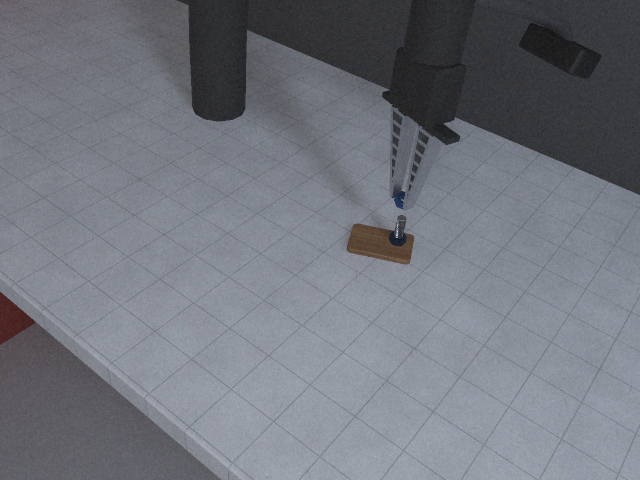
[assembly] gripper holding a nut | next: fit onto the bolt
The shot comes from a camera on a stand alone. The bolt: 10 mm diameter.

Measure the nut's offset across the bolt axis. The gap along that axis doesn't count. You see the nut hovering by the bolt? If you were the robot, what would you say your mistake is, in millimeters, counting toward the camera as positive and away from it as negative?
+5.1 mm

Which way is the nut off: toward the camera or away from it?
Toward the camera, 5.1 mm.

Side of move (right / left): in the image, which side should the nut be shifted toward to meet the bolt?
Right

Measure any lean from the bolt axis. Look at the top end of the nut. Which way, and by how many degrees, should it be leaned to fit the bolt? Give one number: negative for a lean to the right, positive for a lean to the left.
+11°

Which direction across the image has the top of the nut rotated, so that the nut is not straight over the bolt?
Right

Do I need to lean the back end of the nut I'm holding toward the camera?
No.

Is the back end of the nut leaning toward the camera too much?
Yes

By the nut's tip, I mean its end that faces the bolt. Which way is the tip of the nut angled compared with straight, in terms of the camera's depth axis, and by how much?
Away from the camera, 10°
